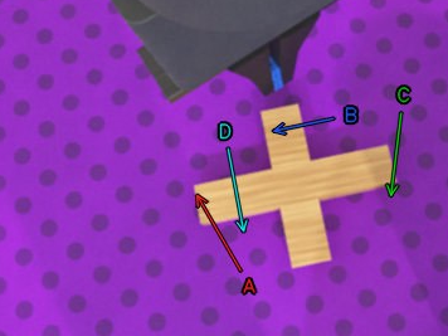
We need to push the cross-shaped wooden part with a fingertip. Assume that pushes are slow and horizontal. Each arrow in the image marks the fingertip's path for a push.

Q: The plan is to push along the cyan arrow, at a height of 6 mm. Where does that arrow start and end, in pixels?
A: From (228, 148) to (243, 231)

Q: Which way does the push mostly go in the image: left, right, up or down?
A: down

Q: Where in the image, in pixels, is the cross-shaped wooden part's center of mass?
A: (295, 185)

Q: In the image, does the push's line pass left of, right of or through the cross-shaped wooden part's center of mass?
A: Left of it

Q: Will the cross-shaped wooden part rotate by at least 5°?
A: Yes.
